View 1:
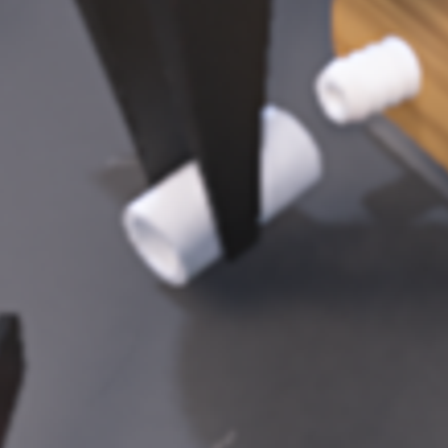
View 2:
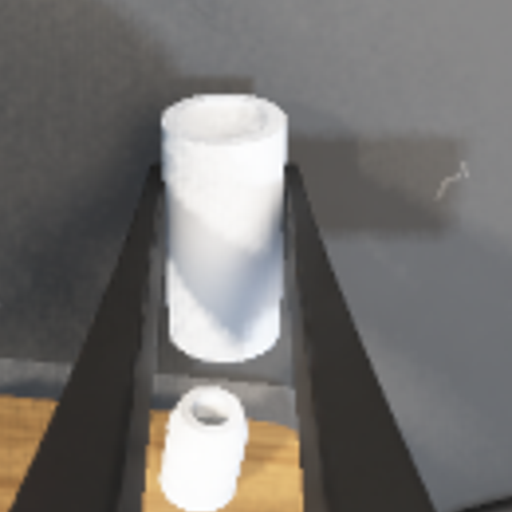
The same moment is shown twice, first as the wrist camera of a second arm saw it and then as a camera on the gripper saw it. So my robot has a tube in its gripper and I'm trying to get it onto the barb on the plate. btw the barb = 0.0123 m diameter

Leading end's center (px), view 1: (291, 145)
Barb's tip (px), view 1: (333, 97)
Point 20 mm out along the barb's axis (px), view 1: (248, 134)
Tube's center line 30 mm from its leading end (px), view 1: (175, 231)
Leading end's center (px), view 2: (224, 328)
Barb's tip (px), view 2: (211, 410)
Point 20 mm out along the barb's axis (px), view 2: (229, 314)
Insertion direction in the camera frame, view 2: [-0.14, 0.79, 0.59]
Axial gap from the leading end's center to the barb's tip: 0.92 cm
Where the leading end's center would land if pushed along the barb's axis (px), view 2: (216, 371)
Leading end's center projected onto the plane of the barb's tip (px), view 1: (329, 129)
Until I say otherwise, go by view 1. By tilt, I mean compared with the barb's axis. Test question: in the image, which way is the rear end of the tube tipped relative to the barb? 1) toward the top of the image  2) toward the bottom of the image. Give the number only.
2
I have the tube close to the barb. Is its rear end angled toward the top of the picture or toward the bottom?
Bottom
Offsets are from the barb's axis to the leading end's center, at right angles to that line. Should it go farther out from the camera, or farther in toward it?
Farther in toward the camera, 6.5 mm.
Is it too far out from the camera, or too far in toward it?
Too far out from the camera, 6.5 mm.
